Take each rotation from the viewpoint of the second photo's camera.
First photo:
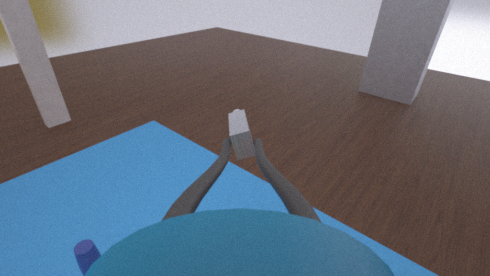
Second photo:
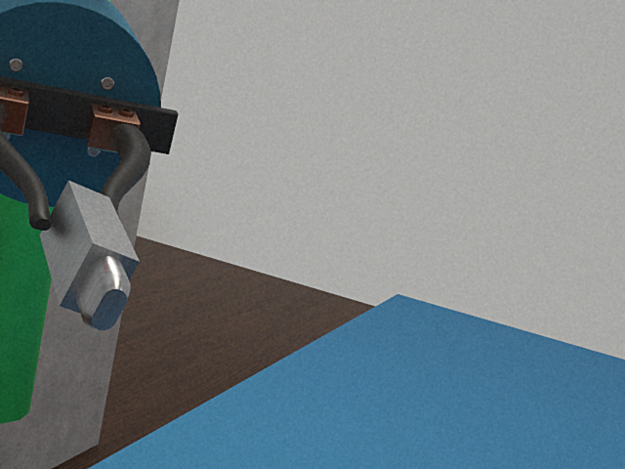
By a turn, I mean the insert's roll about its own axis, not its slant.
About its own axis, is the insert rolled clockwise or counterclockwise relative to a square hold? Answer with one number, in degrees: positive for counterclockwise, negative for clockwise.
-16
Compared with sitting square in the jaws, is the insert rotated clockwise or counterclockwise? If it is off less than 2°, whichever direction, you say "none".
clockwise
